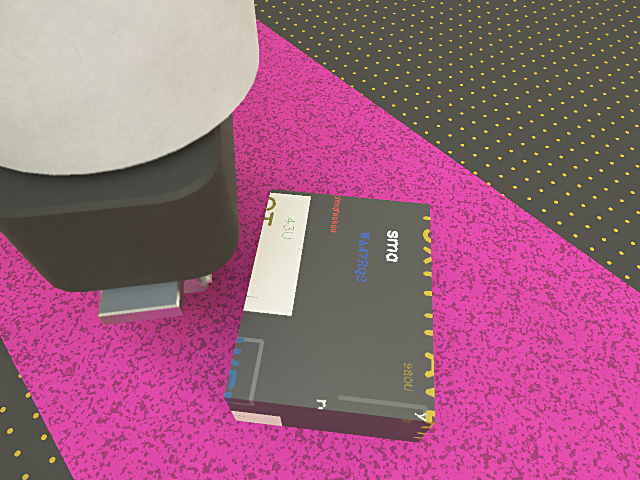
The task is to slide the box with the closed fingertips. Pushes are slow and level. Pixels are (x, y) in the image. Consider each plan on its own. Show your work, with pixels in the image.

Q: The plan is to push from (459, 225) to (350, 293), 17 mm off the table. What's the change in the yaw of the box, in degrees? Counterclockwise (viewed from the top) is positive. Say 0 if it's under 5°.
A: Center of mass: (338, 305)
Looking along the push, its line passes 1 mm right of the center of mass.
The fingertip meets that side 41° from head-on, so it slides along it, and the force ends up right of the center of mass.
That turns it counterclockwise.
Answer: 15

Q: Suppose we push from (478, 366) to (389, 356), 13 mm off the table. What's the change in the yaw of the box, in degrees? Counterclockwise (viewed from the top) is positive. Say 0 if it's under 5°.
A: Center of mass: (338, 305)
Looking along the push, its line passes 17 mm left of the center of mass.
Pushing on the left turns it clockwise.
Answer: -8

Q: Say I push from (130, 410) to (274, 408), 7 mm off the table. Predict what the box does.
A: Center of mass: (338, 305)
Looking along the push, its line passes 35 mm right of the center of mass.
Pushing on the right turns it counterclockwise.
Answer: It slides, and turns counterclockwise by about 20° (seen from above).

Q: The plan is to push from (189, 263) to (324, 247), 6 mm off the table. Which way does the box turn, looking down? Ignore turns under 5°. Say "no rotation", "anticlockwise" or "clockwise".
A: Center of mass: (338, 305)
Looking along the push, its line passes 31 mm left of the center of mass.
Pushing on the left turns it clockwise.
Answer: clockwise

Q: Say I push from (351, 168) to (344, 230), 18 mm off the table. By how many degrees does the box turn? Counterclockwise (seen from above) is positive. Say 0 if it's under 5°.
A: Center of mass: (338, 305)
Looking along the push, its line passes 1 mm right of the center of mass.
That leaves almost no lever to turn it.
Answer: 0
